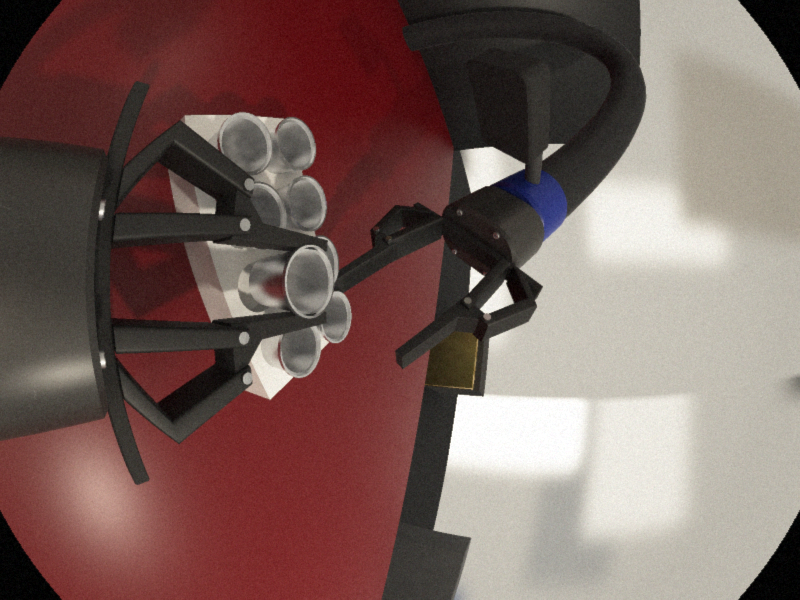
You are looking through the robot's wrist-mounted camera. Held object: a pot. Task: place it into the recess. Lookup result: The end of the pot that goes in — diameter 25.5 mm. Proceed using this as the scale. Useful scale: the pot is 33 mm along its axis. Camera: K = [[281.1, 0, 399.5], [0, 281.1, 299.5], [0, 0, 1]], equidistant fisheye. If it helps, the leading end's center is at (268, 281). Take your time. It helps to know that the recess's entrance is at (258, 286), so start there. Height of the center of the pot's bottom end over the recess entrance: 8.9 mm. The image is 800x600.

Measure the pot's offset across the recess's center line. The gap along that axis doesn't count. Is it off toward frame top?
Yes

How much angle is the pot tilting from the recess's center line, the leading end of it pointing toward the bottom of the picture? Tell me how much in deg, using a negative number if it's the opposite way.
-2

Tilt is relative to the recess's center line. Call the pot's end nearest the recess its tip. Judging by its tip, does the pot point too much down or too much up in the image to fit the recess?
up
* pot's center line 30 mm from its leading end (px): (308, 281)
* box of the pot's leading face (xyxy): [248, 257, 285, 305]
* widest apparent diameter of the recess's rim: 51 px
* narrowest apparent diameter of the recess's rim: 38 px
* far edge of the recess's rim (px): (276, 285)
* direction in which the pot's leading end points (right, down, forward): [-0.91, -0.04, 0.42]
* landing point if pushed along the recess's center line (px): (258, 282)
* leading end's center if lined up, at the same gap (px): (268, 286)
